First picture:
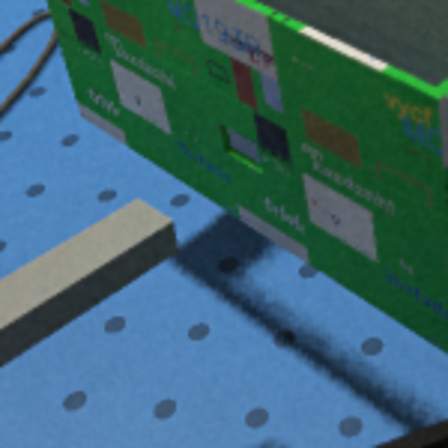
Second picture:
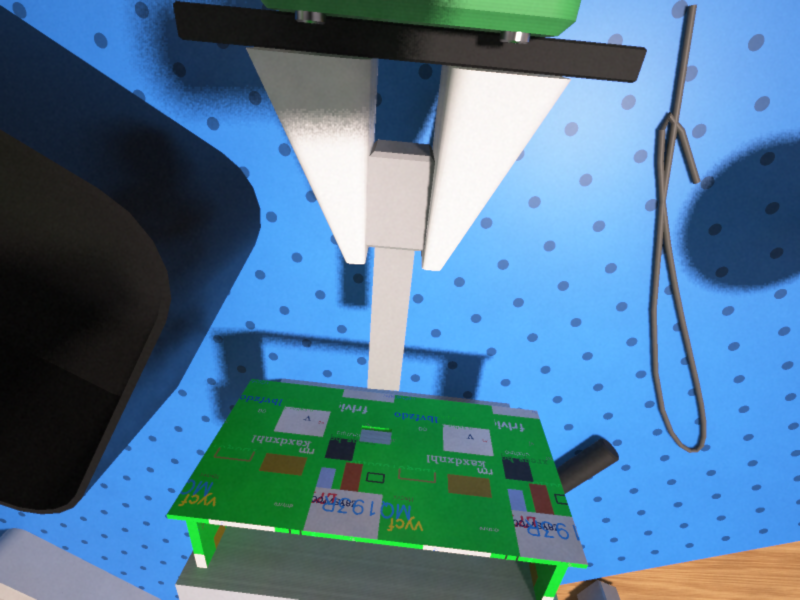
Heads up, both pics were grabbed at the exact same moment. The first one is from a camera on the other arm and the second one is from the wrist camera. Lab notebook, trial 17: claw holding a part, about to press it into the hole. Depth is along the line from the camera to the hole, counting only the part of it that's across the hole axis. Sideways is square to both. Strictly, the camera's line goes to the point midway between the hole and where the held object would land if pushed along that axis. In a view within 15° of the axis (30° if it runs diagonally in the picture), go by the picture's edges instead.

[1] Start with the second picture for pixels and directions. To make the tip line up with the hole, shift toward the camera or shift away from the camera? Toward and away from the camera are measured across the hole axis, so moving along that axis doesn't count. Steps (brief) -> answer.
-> The second picture: tip at (383, 382), hole at (375, 434)
The first picture: tip at (158, 224), hole at (240, 148)
Let g be the gap along the axis, d the offset away from the second picture's camera, and s the offset to the right in the second picture
s ≈ 1.3 mm
In the second picture it looks 16.4 mm out along the axis: 0.7 g + 0.72 d = 16.4
In the first picture it looks 2.7 mm across the axis (down is positive): 0.75 d - 0.66 s = 2.7
Solving: g = 18.5 mm, d = 4.7 mm
So: toward
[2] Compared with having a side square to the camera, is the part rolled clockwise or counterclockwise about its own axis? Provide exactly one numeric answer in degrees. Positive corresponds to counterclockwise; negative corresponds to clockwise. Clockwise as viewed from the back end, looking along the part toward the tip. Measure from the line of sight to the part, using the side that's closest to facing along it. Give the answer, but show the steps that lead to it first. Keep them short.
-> Across its tip, its midline runs from (368, 380) to (399, 383)
Square to the camera, that would run from (368, 380) to (399, 383)
So it's rolled about 0°
So: 0
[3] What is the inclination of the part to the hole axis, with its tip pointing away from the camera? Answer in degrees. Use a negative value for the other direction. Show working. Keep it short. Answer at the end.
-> If it were straight, the part would be seen about 51° from end-on
It's seen about 46° from end-on
Its back end leans 51 - 46 = 5° toward the camera, so its tip points away from the camera
So: +5
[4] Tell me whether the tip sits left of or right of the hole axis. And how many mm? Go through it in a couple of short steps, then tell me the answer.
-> Tip at (383, 382), hole at (375, 434)
Gap along the axis ≈ 18.7 mm
Pushed straight in, it lands at (380, 424)
Its miss has a component of 3.8 px right
Scale that way ≈ 2.93 px/mm
Offset = 3.8 / 2.93 = 1.3 mm
So: 1.3 mm right
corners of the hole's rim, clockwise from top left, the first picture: (218, 122), (256, 144), (261, 173), (224, 151)
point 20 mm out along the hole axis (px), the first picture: (150, 211)
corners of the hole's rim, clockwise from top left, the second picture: (362, 425), (392, 429), (390, 444), (358, 441)
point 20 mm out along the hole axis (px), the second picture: (379, 388)
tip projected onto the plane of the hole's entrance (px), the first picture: (240, 165)
